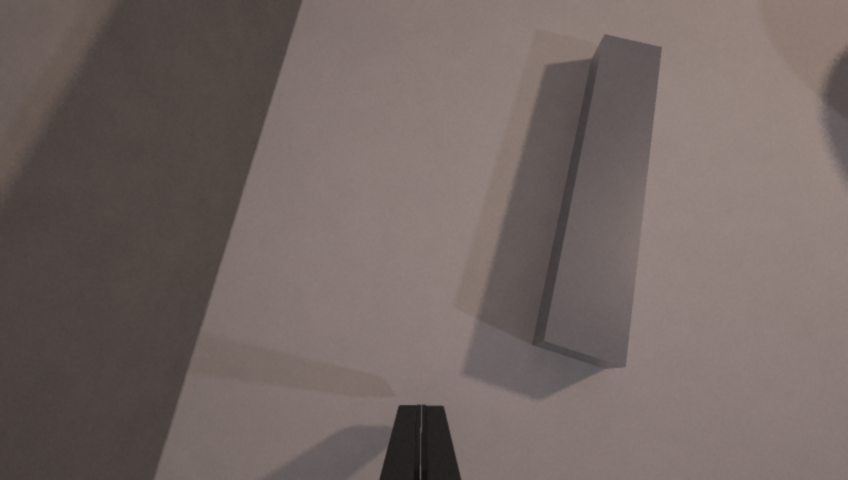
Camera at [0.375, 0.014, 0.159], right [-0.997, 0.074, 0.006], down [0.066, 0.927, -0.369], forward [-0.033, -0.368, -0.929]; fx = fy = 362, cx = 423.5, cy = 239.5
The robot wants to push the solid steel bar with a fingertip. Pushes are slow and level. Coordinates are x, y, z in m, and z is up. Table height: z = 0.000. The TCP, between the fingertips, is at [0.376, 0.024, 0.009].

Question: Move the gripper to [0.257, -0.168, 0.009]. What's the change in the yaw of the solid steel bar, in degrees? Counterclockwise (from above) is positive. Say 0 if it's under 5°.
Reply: 0

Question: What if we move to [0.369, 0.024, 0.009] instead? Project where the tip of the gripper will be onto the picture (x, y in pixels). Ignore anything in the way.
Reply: [437, 409]
